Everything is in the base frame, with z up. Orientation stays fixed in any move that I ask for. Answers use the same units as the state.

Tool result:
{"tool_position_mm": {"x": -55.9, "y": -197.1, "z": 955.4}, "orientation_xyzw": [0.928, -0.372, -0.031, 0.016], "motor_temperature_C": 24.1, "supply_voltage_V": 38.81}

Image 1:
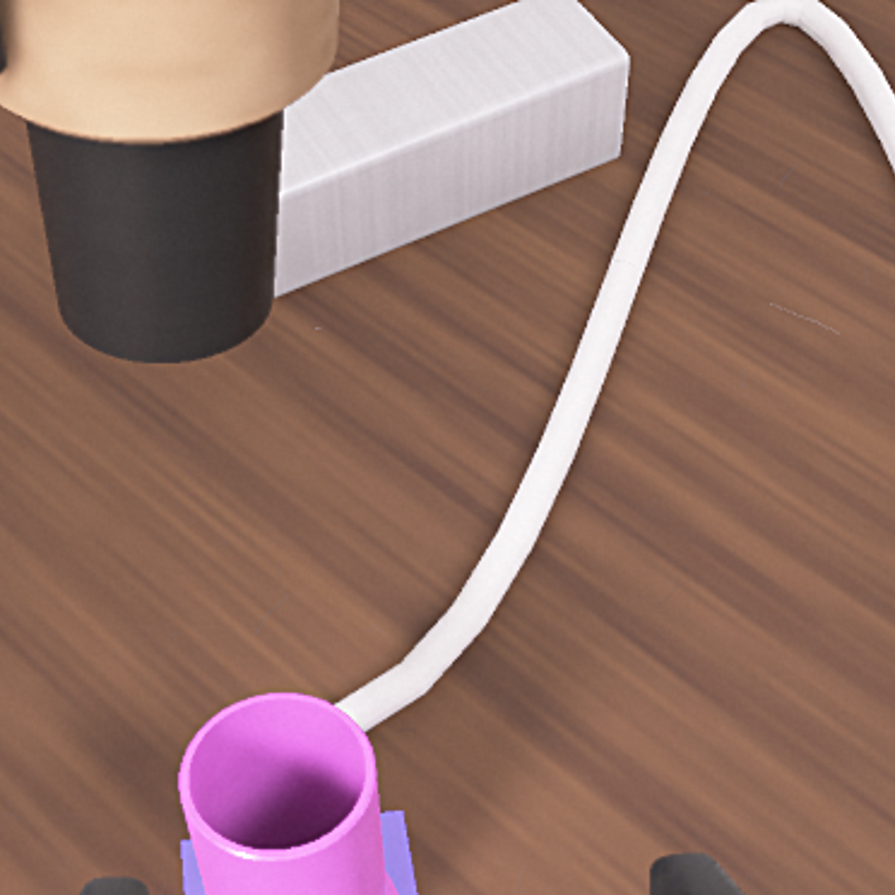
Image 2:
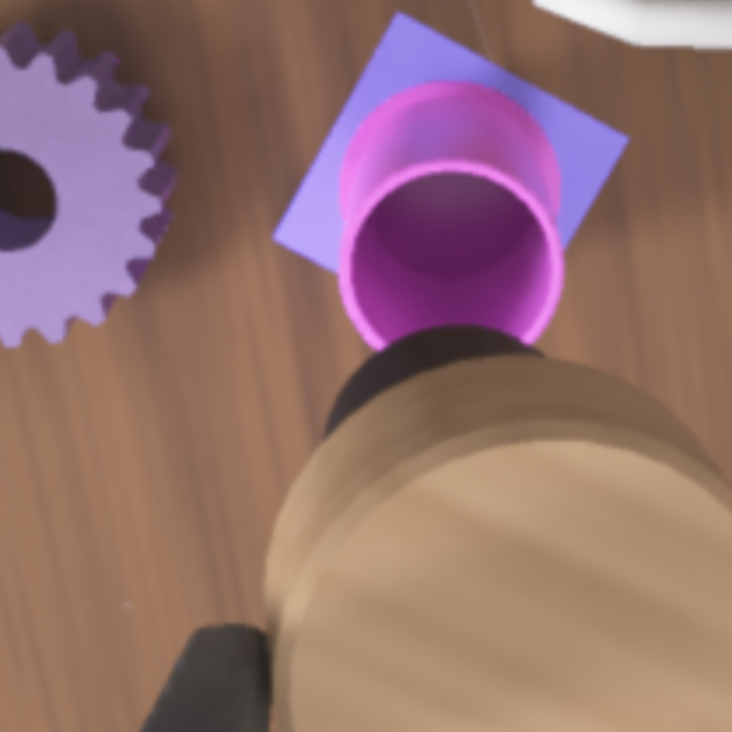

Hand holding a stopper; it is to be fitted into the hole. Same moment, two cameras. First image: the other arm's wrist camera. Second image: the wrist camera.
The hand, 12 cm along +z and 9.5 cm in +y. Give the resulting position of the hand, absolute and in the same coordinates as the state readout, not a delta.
{"x": -55.9, "y": -102.1, "z": 1075.4}
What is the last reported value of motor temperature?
24.1 C
